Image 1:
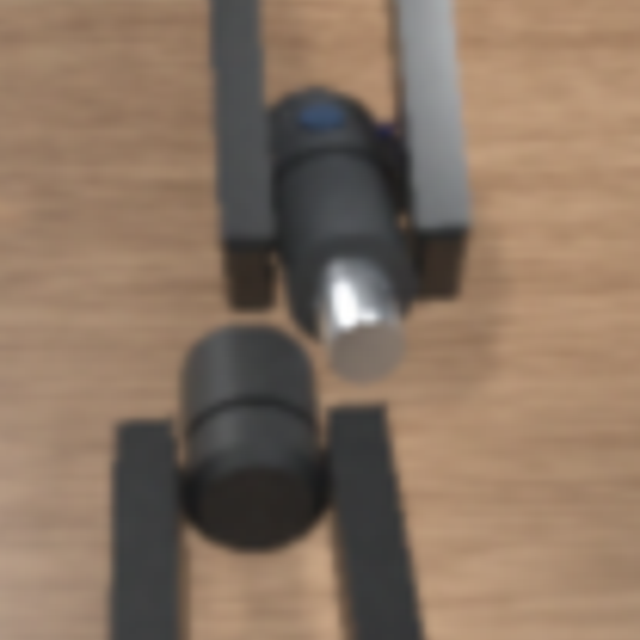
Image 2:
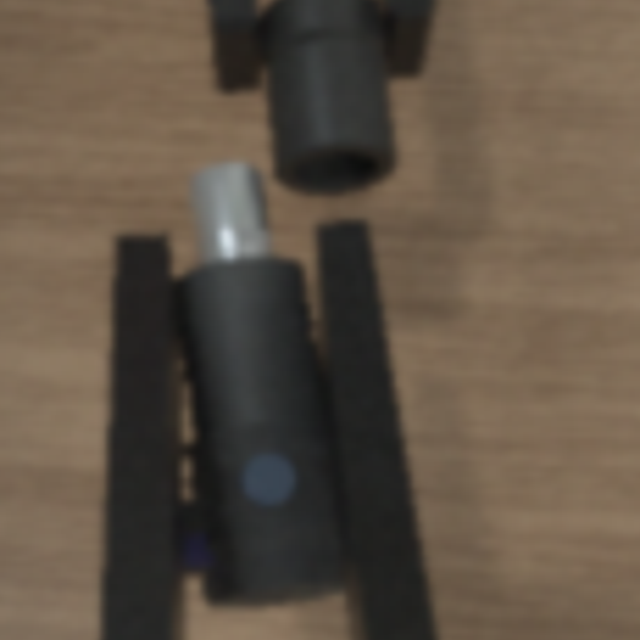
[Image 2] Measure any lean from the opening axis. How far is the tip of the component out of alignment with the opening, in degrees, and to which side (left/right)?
3 degrees, left
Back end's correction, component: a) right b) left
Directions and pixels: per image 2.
b
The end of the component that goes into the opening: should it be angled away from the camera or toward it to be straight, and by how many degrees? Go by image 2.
Away from the camera, 2°
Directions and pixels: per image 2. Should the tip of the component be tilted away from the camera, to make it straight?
Yes
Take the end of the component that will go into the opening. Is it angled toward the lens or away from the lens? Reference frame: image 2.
Toward the lens
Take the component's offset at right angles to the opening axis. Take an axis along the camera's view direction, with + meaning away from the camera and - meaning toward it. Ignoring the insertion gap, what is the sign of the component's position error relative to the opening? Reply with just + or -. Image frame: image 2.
-
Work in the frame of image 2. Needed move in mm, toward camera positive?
-2.7 mm
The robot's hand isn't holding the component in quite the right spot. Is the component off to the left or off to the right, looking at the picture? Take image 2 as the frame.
It's off to the left.
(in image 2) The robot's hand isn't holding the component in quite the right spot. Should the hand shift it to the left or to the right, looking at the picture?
It should shift it to the right.
